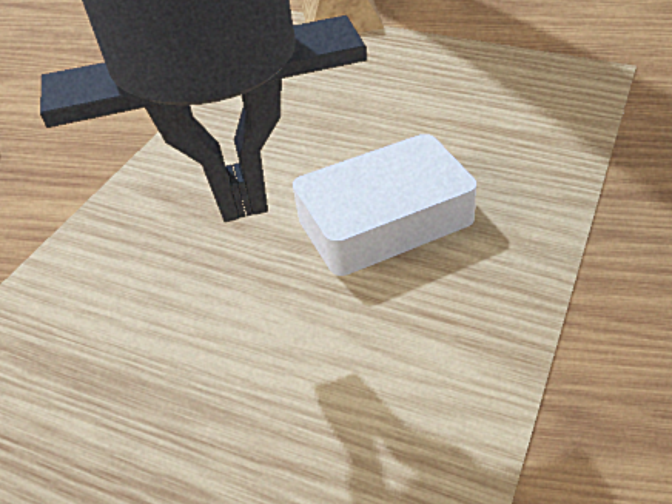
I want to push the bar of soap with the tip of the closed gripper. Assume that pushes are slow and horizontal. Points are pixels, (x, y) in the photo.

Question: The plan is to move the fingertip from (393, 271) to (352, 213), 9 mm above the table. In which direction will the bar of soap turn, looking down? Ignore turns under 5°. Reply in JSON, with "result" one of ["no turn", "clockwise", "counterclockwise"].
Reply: {"result": "clockwise"}
